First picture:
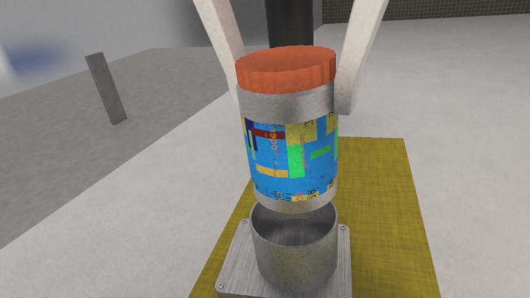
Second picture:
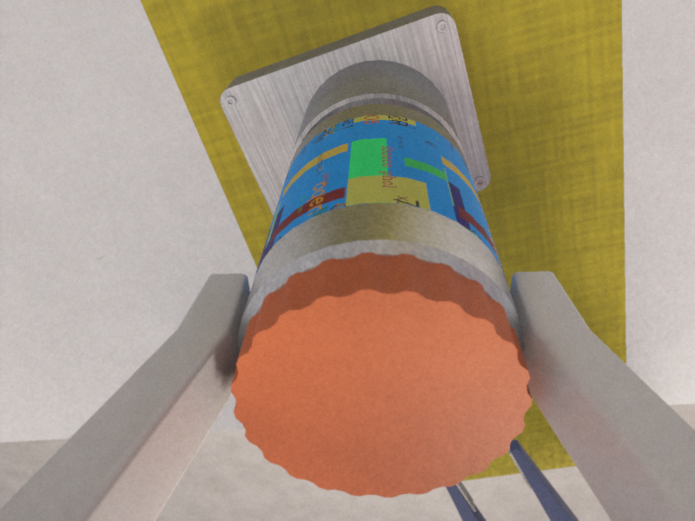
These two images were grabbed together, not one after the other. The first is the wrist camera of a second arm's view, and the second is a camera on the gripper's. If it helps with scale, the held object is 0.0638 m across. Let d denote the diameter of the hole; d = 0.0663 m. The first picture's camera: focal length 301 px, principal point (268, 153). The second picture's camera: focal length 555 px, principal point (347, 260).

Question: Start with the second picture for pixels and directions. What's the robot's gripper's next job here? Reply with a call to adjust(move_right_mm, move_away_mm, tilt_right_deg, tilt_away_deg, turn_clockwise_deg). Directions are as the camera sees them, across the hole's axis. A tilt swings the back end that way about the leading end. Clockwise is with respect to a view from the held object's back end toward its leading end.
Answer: adjust(-0.2, 6.6, 0, -1, 0)
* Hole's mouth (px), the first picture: (292, 213)
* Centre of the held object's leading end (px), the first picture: (294, 187)
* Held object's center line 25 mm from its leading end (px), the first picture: (292, 159)
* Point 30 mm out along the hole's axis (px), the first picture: (290, 182)
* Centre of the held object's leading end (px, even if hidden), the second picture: (377, 191)
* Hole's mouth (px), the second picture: (377, 182)
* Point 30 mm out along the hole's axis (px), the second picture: (377, 219)
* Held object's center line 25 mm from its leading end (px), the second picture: (378, 227)
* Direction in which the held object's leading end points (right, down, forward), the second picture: [0.04, -0.55, 0.83]
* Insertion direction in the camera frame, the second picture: [0.04, -0.54, 0.84]
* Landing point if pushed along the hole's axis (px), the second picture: (377, 166)
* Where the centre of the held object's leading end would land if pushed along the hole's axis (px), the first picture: (296, 208)

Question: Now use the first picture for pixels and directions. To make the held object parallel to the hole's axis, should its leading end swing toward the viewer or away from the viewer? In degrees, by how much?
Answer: 1° toward

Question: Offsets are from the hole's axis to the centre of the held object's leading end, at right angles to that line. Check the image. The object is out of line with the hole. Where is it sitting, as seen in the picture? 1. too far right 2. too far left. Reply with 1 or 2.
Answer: 1
